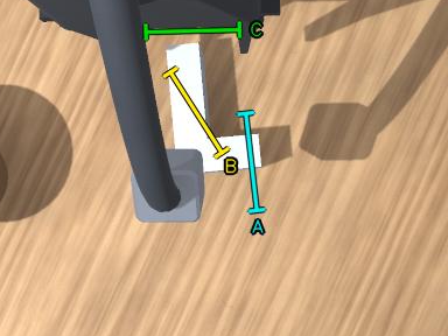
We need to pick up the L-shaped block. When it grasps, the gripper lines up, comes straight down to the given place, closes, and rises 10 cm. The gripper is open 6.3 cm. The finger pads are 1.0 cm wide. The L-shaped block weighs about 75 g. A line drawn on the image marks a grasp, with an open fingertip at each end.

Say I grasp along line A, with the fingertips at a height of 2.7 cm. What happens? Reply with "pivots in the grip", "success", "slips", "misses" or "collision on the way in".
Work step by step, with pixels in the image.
Open fingertips: (245, 113) and (256, 210)
Way in: clear.
The fingers overlap it by 0.8 cm from their tips.
Width at the pads: 2.1 cm
Once gripped, the pads press on it head-on.
Weight: about 75 g
Center of mass: (203, 123), 3.7 cm horizontally from the middle of where it's gripped
The pads can hold that.
Answer: success
